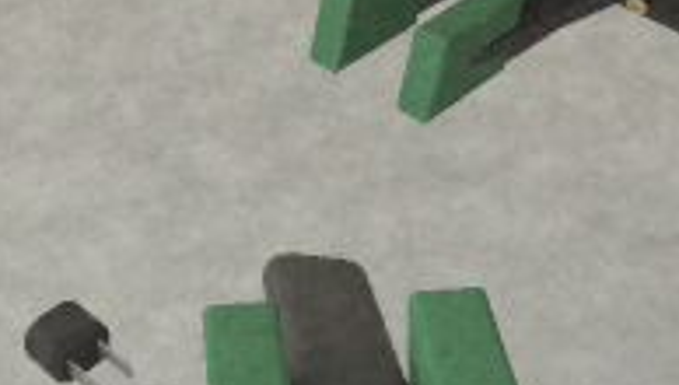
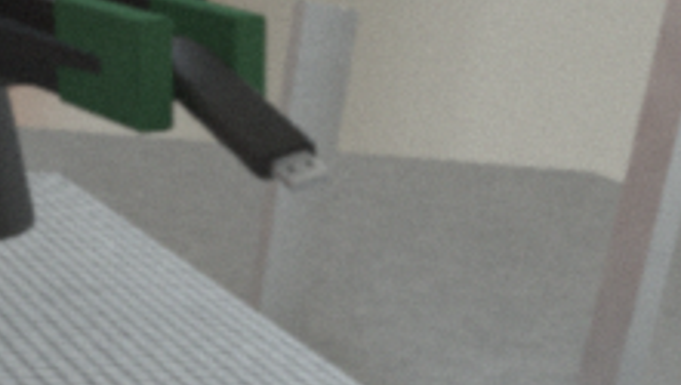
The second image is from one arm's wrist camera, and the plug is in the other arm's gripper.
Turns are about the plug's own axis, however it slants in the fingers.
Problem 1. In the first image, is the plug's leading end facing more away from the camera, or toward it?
Away
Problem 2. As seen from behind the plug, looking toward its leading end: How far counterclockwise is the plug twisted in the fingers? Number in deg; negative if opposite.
-11
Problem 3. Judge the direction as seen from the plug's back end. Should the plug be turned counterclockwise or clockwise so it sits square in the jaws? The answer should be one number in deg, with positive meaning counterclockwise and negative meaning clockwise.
11
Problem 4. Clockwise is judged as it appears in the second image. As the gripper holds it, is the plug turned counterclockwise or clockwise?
Counterclockwise
